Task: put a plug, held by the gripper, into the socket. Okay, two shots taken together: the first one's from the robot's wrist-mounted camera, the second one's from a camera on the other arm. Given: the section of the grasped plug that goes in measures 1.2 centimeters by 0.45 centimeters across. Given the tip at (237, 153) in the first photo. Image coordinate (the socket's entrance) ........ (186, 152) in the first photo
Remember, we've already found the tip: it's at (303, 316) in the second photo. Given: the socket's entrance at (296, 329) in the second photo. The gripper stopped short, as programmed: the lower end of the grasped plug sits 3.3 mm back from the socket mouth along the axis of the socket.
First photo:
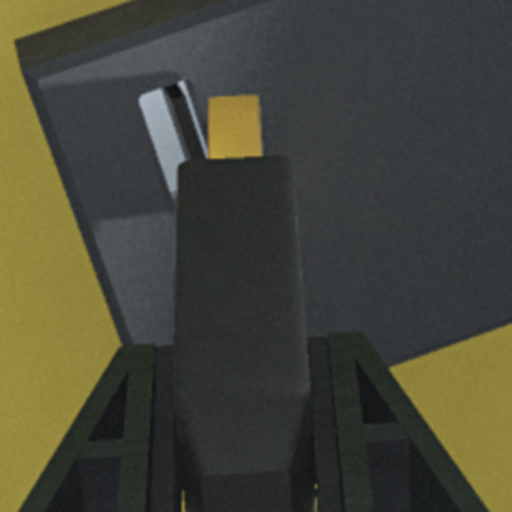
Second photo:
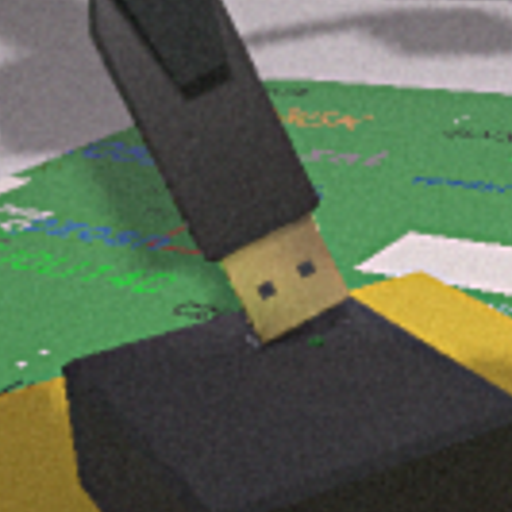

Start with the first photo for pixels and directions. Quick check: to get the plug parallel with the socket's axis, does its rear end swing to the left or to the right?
right

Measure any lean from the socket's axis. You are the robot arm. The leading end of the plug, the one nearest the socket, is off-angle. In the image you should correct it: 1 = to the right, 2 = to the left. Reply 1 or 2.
2

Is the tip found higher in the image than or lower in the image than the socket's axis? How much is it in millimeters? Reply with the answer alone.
higher, 0.4 mm

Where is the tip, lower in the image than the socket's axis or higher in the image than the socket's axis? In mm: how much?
higher, 0.4 mm

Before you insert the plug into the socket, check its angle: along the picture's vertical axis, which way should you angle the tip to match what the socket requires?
Down

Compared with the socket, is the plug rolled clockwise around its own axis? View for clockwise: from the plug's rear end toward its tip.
yes

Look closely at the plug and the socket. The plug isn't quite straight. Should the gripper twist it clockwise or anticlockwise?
anticlockwise

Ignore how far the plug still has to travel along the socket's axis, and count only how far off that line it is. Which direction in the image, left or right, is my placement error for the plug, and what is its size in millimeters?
Right, 4.1 mm

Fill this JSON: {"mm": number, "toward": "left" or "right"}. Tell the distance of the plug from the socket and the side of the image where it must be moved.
{"mm": 4.1, "toward": "left"}
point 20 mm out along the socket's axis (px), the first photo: (217, 208)
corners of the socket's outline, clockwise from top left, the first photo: (137, 96), (191, 77), (234, 207), (181, 225)
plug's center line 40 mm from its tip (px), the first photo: (246, 452)
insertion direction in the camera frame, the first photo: [-0.19, -0.31, 0.93]
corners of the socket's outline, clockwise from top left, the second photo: (242, 336), (331, 309), (350, 322), (259, 350)
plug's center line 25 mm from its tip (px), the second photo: (211, 132)
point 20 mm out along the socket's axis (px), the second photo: (280, 175)
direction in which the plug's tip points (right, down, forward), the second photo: [0.43, 0.89, 0.16]
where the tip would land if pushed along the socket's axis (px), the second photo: (306, 341)
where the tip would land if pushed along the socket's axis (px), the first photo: (231, 145)
